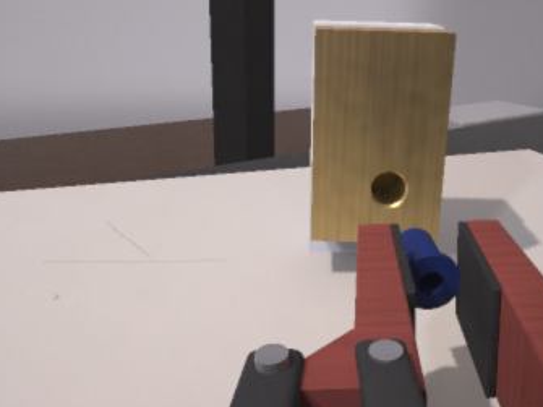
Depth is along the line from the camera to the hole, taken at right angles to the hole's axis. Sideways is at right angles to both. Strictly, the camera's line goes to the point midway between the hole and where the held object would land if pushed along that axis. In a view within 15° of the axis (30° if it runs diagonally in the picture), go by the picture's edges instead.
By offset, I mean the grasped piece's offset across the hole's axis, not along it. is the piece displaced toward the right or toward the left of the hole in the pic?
toward the right

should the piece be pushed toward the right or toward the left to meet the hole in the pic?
toward the left

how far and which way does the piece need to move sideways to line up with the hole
1.0 mm left

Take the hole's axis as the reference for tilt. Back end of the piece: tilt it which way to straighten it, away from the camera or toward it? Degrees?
Toward the camera, 4.9°

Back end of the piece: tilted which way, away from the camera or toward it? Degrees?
Away from the camera, 4.9°

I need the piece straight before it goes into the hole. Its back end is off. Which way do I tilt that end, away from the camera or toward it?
Toward the camera.

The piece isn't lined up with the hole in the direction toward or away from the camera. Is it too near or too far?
Too near

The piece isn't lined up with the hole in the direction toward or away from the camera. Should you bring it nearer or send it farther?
Farther
